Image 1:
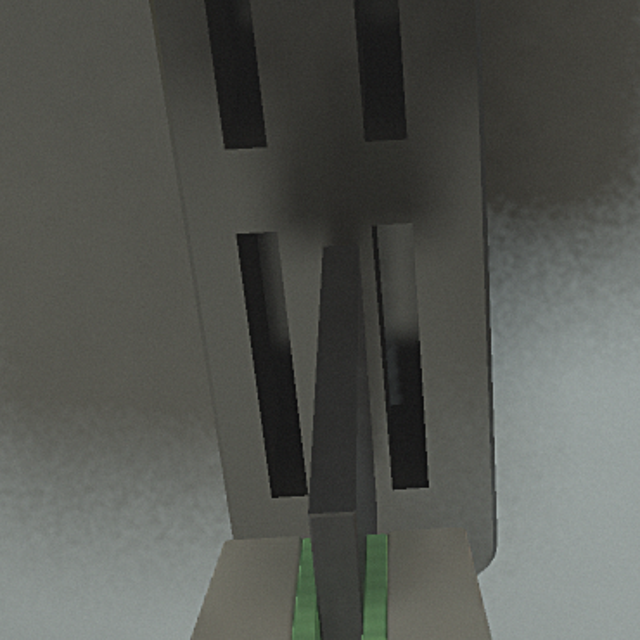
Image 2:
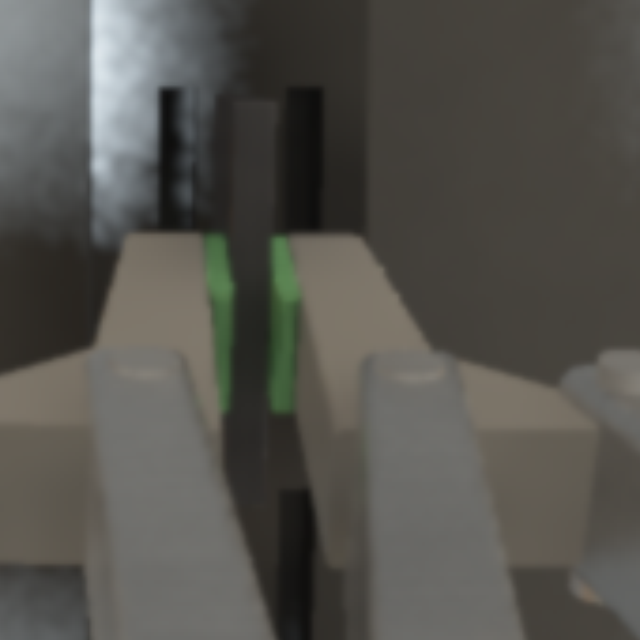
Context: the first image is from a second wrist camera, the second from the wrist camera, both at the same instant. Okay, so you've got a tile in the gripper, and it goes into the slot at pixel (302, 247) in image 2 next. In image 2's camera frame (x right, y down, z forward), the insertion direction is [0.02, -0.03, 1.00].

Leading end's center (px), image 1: (351, 384)
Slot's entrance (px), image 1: (274, 372)
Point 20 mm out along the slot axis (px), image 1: (261, 498)
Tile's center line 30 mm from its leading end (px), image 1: (347, 594)
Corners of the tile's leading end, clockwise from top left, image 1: (322, 245), (359, 243), (377, 507), (344, 509)
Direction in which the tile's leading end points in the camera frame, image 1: [-0.06, -0.50, 0.86]
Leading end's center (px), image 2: (227, 255)
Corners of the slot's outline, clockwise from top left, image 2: (285, 87), (323, 87), (319, 404), (281, 404)
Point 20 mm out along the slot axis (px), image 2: (322, 269)
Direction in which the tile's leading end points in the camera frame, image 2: [0.02, -0.03, 1.00]
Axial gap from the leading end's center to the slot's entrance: 4 mm
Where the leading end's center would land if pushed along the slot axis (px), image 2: (225, 252)
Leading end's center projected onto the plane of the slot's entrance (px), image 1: (351, 363)
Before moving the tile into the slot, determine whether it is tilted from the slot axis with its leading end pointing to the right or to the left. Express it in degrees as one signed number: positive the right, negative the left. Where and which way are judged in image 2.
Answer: 0
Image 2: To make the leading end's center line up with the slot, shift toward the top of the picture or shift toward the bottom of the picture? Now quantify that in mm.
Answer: 0 mm
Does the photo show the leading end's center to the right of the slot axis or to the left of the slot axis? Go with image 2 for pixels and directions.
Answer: Left
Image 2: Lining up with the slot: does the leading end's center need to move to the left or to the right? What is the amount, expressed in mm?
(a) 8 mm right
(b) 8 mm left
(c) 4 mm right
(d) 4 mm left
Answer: a
